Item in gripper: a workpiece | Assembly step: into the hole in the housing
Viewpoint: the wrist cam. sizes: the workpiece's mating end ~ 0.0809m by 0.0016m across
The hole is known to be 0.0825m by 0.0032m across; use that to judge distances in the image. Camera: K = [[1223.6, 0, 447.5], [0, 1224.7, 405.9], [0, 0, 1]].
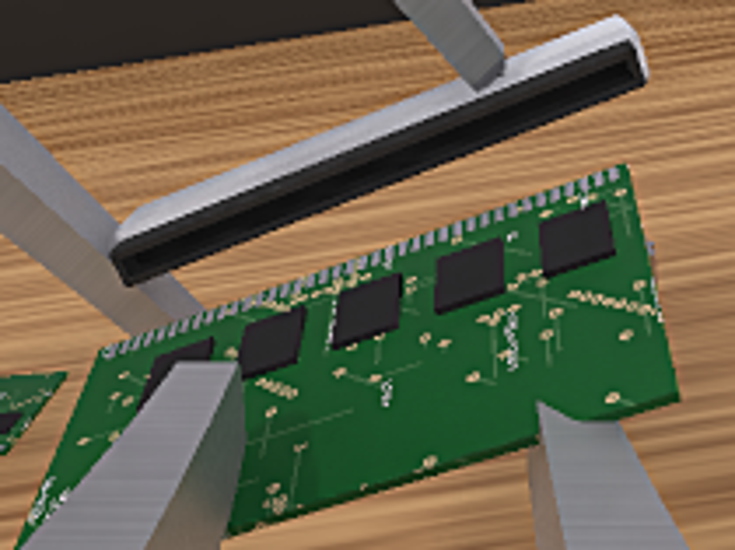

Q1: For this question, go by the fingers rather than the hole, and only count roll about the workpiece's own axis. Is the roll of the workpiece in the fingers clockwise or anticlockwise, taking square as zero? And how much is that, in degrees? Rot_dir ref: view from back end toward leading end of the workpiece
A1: anticlockwise, 22.4°
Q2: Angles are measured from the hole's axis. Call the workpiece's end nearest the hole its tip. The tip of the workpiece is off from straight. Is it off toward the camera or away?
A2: toward
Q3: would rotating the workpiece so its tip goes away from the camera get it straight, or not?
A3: yes
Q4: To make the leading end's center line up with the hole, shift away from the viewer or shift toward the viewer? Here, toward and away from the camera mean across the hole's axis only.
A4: toward
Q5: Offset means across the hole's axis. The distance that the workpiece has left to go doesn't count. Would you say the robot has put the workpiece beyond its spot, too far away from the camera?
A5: Yes
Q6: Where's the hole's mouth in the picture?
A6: [368, 172]
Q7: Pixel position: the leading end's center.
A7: [350, 264]
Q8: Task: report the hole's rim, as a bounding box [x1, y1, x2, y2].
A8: [122, 59, 632, 277]
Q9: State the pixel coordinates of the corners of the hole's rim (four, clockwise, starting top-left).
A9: [122, 258], [625, 59], [632, 80], [131, 277]
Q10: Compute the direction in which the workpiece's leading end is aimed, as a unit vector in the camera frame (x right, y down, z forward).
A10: [0.02, -0.60, 0.80]
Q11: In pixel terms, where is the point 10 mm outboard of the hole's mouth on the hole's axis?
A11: [363, 189]
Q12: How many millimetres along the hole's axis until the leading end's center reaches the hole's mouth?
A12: Unclear from nearly end-on: roughly 4 to 24 mm. A look from the side would help.
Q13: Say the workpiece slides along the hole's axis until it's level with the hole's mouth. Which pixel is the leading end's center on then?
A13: [360, 230]
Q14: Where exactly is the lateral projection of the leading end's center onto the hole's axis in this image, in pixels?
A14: [359, 202]
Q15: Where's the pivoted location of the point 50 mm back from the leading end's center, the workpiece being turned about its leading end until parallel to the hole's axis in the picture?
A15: [308, 414]
